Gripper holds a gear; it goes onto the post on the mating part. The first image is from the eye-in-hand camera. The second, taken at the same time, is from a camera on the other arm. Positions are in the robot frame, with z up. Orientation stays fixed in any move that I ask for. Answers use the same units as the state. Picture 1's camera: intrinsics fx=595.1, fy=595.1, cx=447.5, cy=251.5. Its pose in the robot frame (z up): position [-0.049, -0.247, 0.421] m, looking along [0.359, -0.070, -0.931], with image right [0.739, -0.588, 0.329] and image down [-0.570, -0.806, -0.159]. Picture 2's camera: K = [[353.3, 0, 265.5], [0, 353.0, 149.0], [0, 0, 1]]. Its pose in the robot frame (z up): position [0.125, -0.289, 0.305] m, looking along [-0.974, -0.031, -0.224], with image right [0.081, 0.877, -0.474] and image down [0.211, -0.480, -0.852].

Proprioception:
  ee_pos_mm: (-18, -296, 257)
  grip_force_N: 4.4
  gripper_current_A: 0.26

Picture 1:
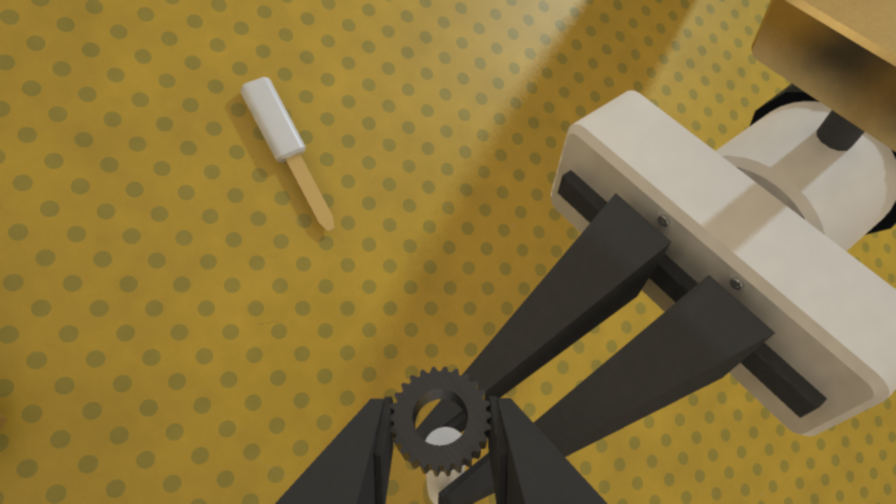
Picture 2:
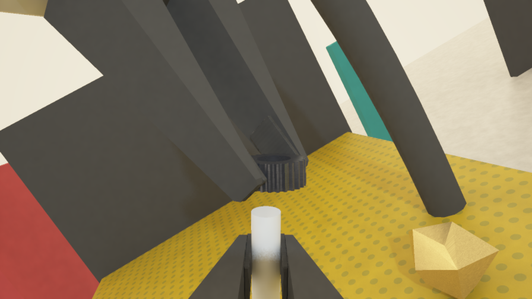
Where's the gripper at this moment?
(-18, -296, 257)
